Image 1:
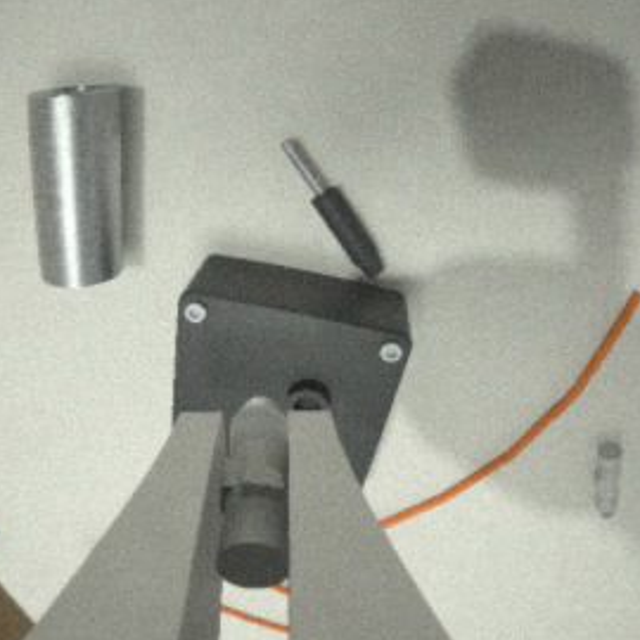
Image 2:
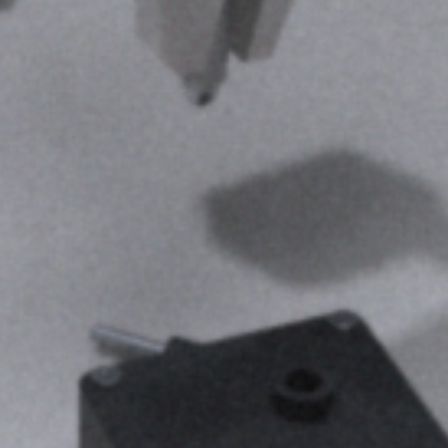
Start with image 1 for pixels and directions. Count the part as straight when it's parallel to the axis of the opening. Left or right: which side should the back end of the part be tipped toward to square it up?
Left
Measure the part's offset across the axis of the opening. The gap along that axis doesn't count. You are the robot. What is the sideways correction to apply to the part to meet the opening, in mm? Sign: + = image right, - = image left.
+9.4 mm
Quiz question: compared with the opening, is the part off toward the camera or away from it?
Toward it
